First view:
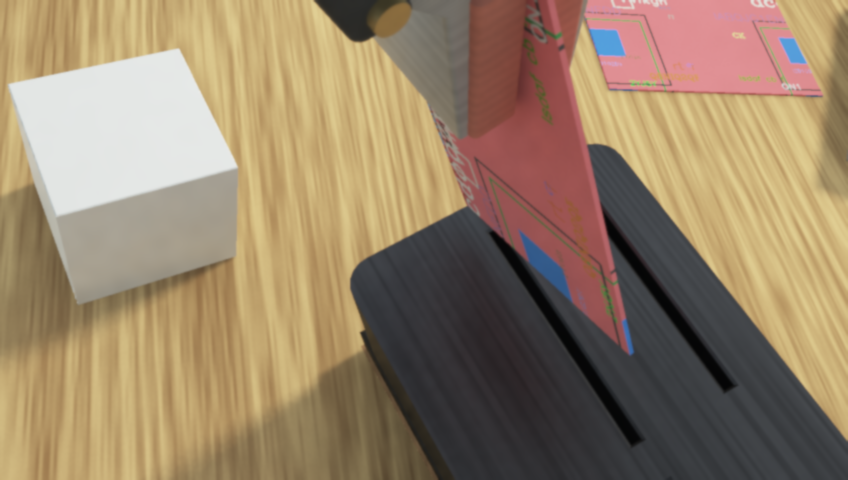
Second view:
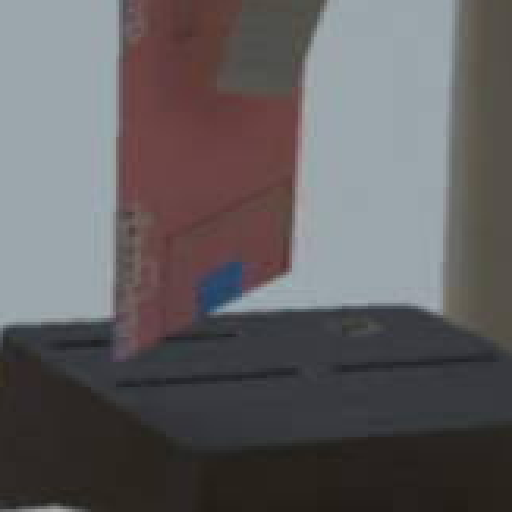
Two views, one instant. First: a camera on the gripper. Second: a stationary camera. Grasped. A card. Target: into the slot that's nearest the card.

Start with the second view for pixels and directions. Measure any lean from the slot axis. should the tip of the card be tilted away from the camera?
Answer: no

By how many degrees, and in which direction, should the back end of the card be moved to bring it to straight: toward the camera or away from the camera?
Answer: 16°, away from the camera

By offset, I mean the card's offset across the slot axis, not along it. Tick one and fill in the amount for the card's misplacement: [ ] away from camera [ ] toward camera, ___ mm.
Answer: Toward camera, 5.7 mm

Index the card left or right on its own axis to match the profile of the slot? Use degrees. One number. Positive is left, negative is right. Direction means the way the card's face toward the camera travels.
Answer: +7

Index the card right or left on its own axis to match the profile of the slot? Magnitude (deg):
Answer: Left, 7°

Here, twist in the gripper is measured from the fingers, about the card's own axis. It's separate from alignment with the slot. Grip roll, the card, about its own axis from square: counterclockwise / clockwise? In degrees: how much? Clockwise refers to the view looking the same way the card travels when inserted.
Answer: 0°
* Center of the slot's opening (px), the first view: [560, 328]
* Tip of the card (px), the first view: [541, 271]
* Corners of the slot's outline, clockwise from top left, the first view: [488, 231], [498, 226], [642, 438], [631, 445]
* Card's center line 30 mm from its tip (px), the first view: [508, 168]
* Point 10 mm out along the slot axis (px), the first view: [563, 310]
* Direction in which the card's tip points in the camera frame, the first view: [0.29, 0.63, 0.72]
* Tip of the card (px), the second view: [204, 315]
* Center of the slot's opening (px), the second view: [212, 377]
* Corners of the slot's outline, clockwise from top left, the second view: [112, 381], [300, 368], [308, 372], [119, 386]
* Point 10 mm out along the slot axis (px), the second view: [223, 334]
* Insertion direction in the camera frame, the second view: [-0.19, 0.93, 0.32]
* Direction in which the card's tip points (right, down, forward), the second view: [0.01, 0.84, 0.54]
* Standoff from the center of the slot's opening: 0.0151 m
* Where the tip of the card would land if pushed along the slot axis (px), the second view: [188, 379]
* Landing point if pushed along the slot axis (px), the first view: [539, 301]

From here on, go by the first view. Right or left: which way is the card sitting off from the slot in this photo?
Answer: left

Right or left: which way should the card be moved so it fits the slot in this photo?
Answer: right

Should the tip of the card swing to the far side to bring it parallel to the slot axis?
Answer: Yes

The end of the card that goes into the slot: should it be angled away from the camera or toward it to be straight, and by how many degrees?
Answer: Away from the camera, 11°
